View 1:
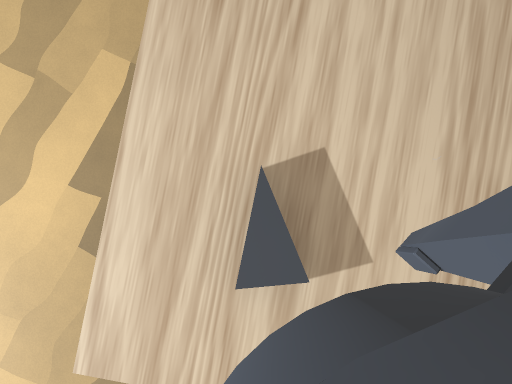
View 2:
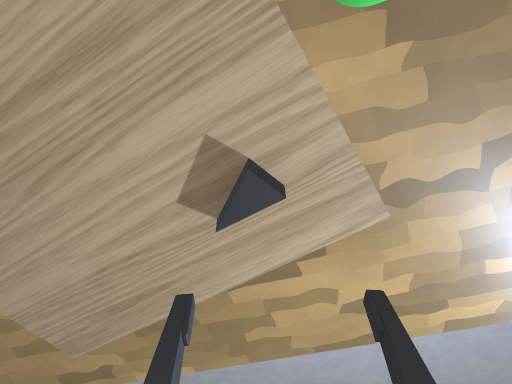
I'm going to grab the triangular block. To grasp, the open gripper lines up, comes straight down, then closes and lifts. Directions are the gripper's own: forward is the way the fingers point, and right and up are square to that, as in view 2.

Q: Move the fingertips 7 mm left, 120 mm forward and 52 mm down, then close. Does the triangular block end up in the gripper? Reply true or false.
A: true
